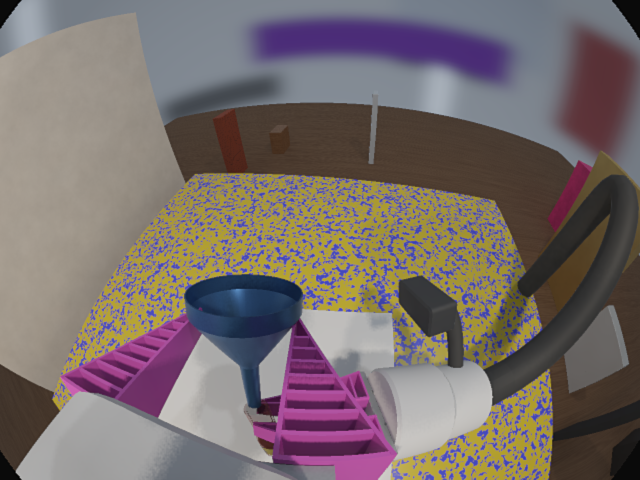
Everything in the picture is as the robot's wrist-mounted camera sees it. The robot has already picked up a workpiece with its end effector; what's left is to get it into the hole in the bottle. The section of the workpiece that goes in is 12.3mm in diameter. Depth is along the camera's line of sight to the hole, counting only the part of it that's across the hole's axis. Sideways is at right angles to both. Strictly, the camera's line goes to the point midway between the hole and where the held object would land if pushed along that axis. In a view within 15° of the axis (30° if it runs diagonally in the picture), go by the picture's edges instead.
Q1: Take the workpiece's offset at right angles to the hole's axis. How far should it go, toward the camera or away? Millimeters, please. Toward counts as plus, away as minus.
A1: +2.8 mm
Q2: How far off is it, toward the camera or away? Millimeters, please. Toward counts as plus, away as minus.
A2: -2.8 mm
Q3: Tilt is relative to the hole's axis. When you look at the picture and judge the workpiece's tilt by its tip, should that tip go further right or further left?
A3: The tip should go further right.
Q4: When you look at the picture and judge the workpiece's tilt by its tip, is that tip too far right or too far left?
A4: The tip is too far left.
